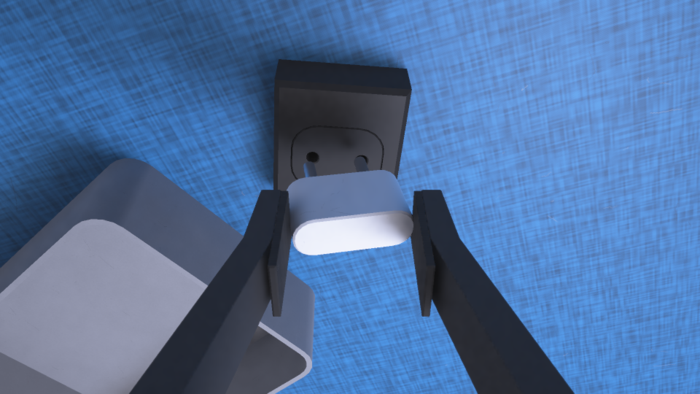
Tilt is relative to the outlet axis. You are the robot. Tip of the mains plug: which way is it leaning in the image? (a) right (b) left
b
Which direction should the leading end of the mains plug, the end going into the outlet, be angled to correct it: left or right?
right
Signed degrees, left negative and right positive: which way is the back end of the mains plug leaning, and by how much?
+10°
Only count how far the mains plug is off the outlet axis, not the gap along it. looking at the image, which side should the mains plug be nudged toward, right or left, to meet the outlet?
right
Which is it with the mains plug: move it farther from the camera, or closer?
Move it farther from the camera, 3.5 mm.
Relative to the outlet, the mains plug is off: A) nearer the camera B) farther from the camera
A
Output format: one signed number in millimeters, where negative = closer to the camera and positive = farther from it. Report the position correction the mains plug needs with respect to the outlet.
3.5
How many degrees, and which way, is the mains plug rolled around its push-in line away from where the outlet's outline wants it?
5° counterclockwise.
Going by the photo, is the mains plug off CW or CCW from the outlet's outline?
It's off 5° CCW.
